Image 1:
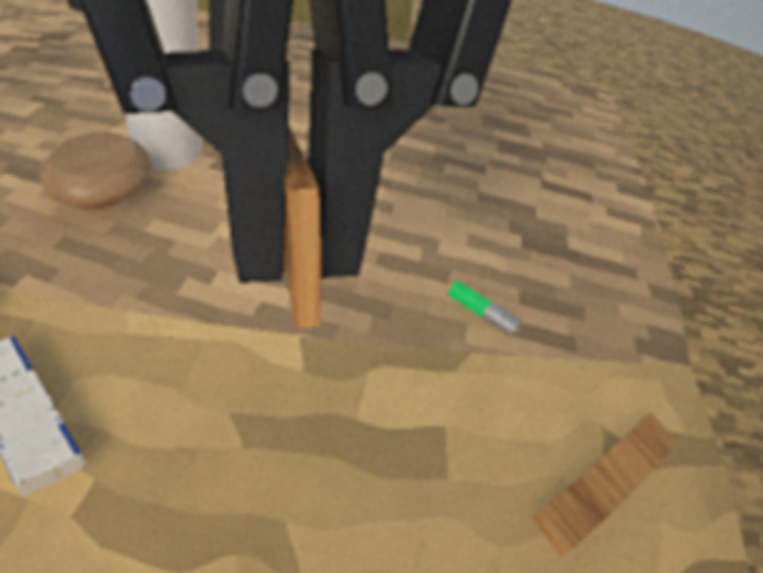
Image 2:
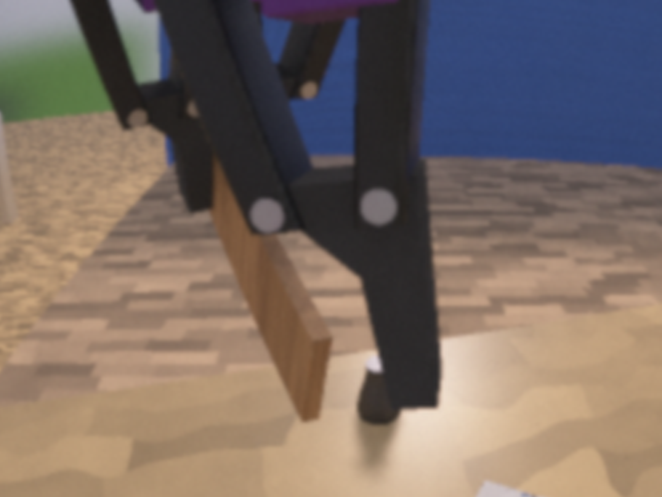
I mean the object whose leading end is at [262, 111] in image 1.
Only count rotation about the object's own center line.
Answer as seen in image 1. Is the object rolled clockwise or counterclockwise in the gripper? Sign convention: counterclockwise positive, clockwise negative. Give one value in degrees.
5
